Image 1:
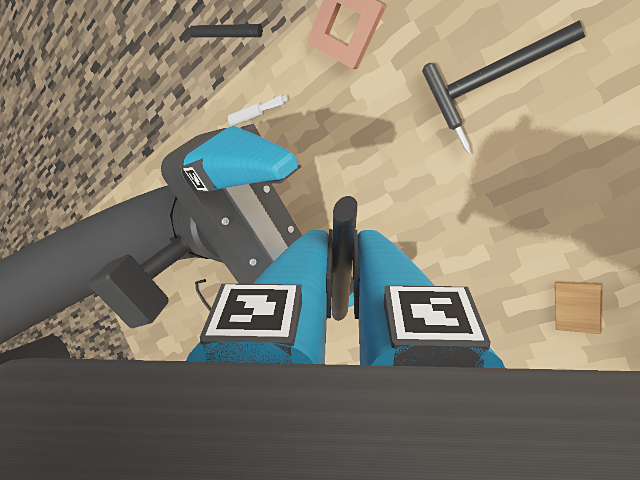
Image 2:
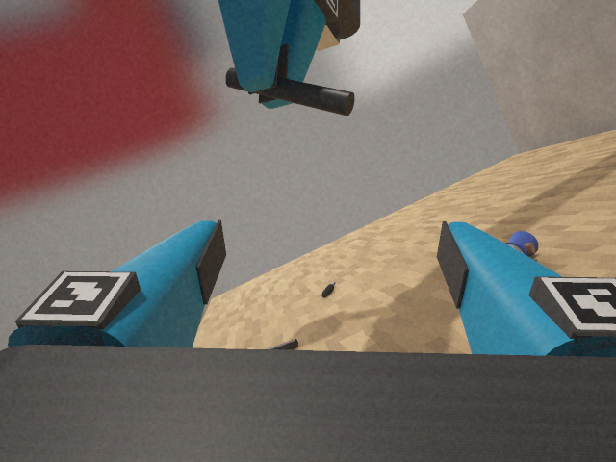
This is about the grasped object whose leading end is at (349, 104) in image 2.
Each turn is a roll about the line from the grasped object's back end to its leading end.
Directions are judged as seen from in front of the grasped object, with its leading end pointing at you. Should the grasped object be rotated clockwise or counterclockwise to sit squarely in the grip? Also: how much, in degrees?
20° clockwise
